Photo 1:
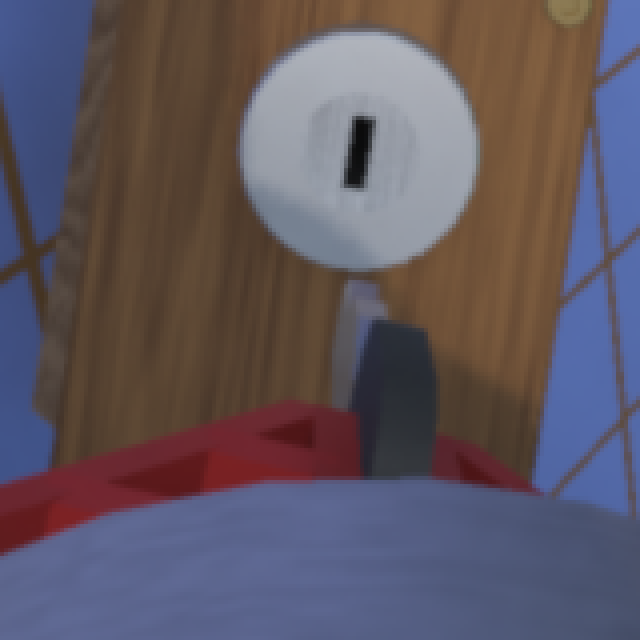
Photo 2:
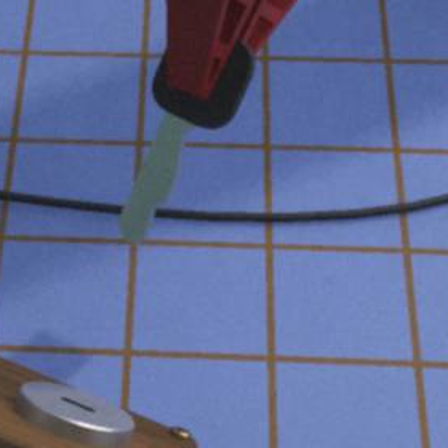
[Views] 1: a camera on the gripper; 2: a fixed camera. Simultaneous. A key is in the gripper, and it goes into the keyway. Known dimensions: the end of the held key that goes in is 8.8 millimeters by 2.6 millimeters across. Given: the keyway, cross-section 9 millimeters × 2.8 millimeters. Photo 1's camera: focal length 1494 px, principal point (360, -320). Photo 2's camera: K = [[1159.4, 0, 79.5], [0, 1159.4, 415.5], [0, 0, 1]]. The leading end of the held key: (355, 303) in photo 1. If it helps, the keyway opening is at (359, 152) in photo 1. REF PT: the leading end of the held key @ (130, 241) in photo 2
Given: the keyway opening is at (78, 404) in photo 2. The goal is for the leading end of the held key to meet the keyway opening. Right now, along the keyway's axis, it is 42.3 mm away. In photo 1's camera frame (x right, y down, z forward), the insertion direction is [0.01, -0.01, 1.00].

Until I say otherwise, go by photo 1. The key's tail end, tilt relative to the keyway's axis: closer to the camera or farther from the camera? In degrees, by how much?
6 deg closer
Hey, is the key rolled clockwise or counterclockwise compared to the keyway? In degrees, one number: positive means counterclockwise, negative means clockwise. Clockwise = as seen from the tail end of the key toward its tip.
-5
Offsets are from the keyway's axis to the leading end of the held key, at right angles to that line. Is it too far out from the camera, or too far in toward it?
Too far out from the camera, 0.6 mm.
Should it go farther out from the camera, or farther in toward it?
Farther in toward the camera, 0.6 mm.
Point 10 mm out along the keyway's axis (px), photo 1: (358, 180)
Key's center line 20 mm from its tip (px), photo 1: (361, 384)
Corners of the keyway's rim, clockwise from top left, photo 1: (353, 114), (376, 118), (364, 190), (342, 186)
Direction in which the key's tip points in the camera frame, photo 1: [-0.03, 0.09, 1.00]
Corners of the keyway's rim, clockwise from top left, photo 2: (59, 398), (64, 397), (96, 410), (92, 412)
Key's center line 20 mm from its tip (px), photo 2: (165, 162)
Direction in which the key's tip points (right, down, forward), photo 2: [-0.39, 0.86, 0.32]
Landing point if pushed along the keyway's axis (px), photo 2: (75, 403)
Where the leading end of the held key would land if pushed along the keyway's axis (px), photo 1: (358, 157)
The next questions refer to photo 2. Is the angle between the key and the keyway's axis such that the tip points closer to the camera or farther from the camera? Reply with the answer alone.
Farther
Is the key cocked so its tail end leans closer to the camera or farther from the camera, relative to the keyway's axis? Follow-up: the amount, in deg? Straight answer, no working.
3 deg closer
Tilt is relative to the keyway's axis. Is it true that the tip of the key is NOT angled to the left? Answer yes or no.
no
